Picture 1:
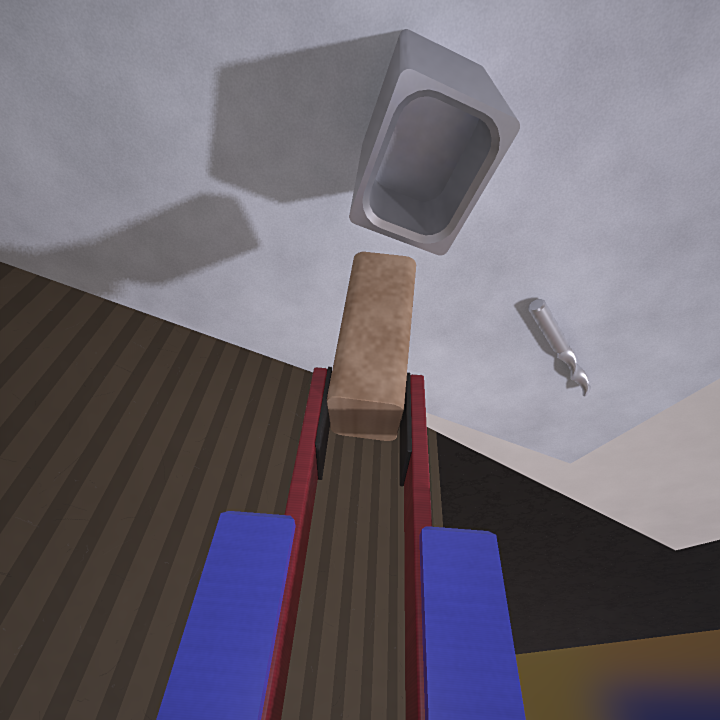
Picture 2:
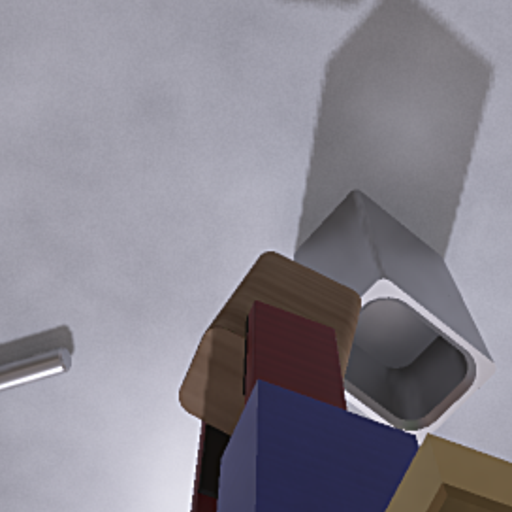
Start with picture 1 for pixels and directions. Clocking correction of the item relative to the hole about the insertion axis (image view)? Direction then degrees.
CW 18 deg
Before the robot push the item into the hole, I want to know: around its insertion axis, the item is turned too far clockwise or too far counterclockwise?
Too far counterclockwise
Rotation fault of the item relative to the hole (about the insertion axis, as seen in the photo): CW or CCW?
CCW
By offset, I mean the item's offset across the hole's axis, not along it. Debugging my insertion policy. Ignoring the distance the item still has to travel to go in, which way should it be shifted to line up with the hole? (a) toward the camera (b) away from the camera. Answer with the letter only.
a
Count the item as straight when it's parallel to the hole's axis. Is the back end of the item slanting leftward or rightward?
It slants leftward.
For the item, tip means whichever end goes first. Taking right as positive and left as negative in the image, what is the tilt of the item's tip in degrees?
5°
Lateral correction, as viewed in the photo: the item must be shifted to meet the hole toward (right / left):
Right
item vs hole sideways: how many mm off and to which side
13.3 mm, left
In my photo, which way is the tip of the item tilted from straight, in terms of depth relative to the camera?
Toward the camera
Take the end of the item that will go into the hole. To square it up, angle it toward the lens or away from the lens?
Away from the lens
